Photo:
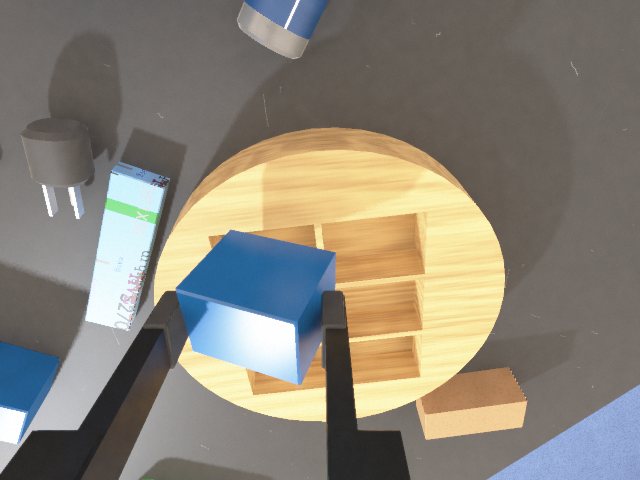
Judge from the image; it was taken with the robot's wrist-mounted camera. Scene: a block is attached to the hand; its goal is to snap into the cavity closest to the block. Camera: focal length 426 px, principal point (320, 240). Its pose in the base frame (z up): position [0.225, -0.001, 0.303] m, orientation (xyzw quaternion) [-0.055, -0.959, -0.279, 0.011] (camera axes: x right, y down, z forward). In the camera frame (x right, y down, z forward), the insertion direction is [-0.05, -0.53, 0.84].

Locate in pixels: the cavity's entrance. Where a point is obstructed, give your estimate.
(267, 261)

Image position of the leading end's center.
(284, 270)

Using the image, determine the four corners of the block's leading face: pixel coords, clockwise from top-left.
(233, 230), (334, 252), (333, 309), (242, 285)

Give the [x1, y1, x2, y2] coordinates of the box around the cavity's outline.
[207, 224, 321, 296]

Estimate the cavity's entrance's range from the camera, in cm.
22.3 cm

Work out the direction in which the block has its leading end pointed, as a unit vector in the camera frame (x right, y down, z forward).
[0.35, -0.56, 0.75]

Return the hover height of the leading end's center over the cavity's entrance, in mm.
21.4

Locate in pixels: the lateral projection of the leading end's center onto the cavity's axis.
(264, 287)

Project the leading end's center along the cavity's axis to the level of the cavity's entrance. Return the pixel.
(285, 245)

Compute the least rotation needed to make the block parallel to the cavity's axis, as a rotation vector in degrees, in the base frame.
[2, -24, 0]

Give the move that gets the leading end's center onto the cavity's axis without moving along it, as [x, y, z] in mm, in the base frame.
[10.6, 8.8, 0.0]

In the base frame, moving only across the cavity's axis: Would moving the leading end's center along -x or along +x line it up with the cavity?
+x

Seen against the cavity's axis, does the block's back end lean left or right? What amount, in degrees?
23° left

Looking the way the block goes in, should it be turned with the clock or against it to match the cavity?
Against it

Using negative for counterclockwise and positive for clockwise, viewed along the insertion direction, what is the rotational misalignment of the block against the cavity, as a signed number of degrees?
+6°

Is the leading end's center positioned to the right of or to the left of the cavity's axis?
right

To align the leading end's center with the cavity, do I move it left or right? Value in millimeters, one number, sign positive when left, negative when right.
8.6

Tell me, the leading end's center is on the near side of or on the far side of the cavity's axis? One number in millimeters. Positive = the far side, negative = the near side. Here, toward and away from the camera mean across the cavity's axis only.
-10.8

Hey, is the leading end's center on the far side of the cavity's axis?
no

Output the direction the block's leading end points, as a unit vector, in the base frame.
[-0.40, -0.03, -0.92]

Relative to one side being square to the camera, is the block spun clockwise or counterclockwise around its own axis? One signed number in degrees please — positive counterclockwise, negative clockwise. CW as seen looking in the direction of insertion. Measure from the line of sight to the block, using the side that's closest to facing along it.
28

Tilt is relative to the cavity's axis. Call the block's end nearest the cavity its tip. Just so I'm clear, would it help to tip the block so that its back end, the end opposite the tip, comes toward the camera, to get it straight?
Yes

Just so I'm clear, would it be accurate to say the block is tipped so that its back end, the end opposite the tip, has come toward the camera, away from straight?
No

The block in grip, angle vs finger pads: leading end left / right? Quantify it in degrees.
20° right
